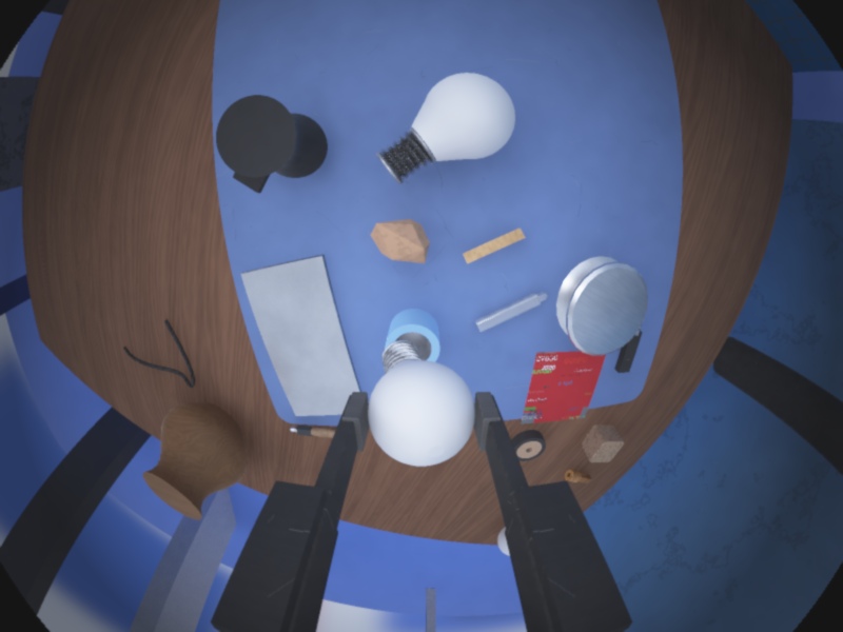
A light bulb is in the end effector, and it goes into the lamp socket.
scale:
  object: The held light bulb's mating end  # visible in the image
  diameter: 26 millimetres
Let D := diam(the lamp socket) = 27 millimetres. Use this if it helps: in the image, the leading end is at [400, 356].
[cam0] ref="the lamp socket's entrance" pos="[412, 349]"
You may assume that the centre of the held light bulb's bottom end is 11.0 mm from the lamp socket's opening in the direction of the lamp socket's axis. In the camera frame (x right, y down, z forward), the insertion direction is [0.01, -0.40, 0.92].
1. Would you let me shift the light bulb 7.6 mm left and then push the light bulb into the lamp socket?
No. That move goes the wrong way. Swing the light bulb's rear end 15 degrees left, pivoting on its leading end. Shift the light bulb 7.6 mm right. Then guide it straight in.

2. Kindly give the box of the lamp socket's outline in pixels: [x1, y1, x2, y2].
[393, 332, 431, 365]

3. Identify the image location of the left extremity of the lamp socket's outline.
[393, 346]

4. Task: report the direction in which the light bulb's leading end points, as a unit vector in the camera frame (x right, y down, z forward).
[-0.24, -0.39, 0.89]

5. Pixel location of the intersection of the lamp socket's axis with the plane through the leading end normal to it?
[411, 357]

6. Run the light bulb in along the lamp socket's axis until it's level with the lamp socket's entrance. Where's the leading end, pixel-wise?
[401, 348]

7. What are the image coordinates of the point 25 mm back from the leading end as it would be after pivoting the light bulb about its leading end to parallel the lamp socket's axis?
[397, 377]
